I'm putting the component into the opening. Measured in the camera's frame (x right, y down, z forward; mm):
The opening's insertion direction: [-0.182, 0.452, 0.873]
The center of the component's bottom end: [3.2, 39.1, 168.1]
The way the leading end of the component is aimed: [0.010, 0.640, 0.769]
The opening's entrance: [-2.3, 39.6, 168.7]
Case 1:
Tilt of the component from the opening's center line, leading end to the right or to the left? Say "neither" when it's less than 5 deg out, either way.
right
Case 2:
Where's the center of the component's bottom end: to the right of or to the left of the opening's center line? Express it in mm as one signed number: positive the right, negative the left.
+5
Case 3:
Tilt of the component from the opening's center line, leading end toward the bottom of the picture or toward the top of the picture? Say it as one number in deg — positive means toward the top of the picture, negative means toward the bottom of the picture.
-12.4
